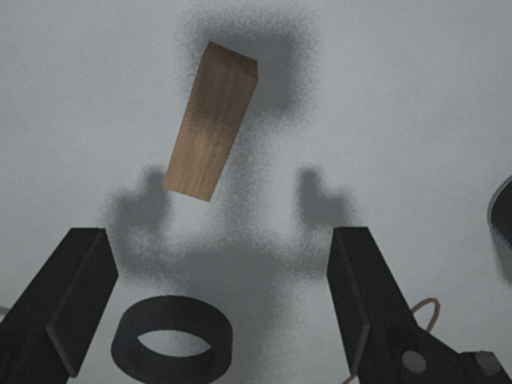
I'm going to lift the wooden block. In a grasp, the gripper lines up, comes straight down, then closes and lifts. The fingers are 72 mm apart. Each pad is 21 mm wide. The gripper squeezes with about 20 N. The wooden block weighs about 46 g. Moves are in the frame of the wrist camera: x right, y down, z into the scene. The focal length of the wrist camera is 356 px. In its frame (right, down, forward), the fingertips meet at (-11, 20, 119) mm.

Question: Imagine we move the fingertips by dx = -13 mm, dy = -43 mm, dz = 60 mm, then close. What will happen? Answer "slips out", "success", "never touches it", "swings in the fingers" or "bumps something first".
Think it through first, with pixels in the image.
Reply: Open fingertips: (136, 145) and (279, 145)
Their height above the table: 41 mm
Way in: clear.
Between the pads: nothing. They close 4 mm short of it.
Answer: never touches it

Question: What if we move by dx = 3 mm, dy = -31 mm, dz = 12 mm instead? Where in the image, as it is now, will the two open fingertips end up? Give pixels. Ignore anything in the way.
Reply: (134, 161) and (330, 161)

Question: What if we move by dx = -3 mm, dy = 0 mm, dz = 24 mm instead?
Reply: (128, 242) and (309, 241)

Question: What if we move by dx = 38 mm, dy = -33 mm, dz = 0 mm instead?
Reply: (228, 151) and (443, 151)

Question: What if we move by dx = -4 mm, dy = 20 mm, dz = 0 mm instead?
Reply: (101, 311) and (317, 309)

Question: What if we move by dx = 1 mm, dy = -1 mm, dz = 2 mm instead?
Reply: (117, 249) and (330, 248)

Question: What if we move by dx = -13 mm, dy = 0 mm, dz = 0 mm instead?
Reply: (75, 252) and (291, 251)
